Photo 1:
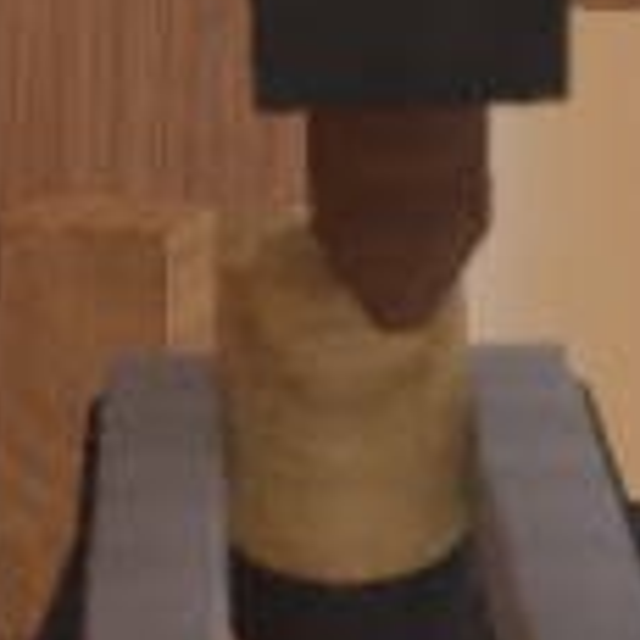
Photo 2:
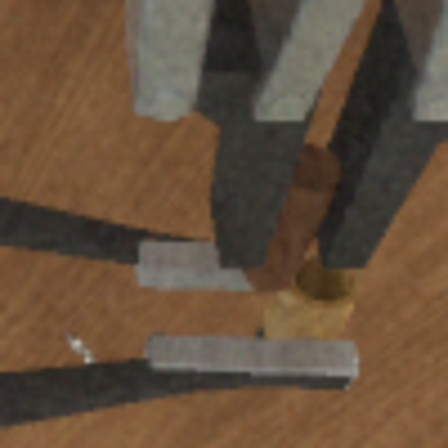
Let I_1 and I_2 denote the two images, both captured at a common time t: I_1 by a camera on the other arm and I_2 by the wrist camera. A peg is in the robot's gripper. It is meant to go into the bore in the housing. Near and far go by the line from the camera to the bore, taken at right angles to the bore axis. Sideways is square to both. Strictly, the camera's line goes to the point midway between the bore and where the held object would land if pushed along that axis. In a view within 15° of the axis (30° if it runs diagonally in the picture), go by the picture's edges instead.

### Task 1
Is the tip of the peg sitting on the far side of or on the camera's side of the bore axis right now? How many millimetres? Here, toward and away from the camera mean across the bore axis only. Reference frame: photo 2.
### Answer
7.2 mm to the camera's side

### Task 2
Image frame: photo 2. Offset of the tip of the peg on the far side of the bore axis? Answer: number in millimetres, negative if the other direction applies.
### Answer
-7.2
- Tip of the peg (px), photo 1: [401, 323]
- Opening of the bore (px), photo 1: [339, 241]
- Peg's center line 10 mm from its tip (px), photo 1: [398, 138]
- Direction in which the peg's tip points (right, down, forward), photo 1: [0.04, 0.96, 0.29]
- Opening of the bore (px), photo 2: [322, 275]
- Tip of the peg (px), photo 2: [261, 287]
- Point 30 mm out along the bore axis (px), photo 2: [371, 165]
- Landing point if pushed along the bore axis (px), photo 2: [260, 288]
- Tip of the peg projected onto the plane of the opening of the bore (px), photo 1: [401, 326]

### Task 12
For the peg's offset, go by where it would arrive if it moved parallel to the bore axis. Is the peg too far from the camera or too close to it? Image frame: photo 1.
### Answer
Too close to the camera, by 10.9 mm.

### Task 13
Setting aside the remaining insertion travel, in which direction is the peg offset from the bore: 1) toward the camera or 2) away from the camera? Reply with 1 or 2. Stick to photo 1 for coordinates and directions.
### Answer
1
